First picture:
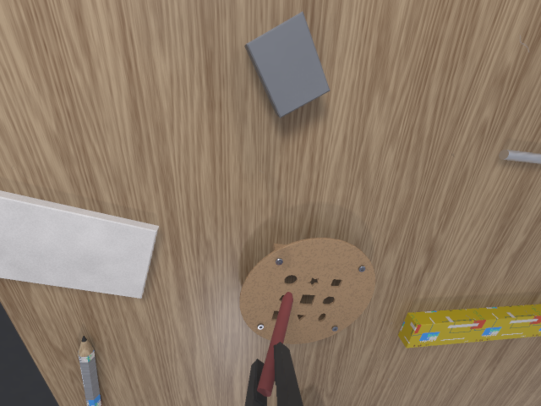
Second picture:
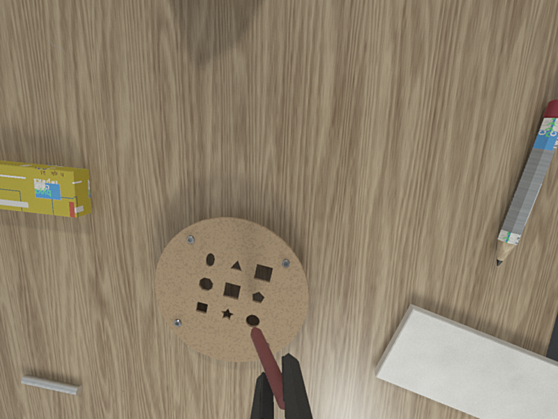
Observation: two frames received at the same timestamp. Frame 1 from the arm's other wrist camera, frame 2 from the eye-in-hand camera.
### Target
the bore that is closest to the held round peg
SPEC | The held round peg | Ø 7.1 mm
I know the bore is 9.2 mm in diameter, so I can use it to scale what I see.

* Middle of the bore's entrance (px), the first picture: [290, 280]
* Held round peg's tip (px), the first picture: [289, 294]
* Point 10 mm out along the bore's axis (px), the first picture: [294, 290]
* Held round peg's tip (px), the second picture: [254, 330]
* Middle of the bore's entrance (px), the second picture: [252, 321]
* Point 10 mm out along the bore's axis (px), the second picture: [249, 330]
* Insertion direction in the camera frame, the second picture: [0.11, -0.22, 0.97]
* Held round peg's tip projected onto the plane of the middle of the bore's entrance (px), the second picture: [257, 319]
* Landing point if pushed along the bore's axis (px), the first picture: [285, 282]
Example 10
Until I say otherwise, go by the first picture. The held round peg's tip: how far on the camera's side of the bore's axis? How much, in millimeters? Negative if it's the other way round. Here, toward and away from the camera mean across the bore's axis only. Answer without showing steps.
0
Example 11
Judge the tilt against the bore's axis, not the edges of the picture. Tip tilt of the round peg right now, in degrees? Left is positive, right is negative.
-24°
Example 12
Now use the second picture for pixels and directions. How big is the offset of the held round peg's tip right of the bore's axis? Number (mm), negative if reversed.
3
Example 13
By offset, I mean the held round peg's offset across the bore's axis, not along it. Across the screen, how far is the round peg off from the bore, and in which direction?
3 mm to the right
